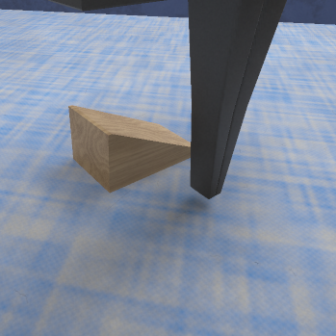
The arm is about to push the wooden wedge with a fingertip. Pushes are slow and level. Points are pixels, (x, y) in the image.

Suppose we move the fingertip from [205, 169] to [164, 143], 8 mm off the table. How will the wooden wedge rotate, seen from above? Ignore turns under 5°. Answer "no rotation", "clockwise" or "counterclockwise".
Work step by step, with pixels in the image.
In the image, it goes mostly left.
The center of mass is at [125, 143]. Projected to the push's height, it's at [125, 149].
The push's line passes above the center of mass.
Pushing left, above the center of mass, turns it counterclockwise.
Answer: counterclockwise
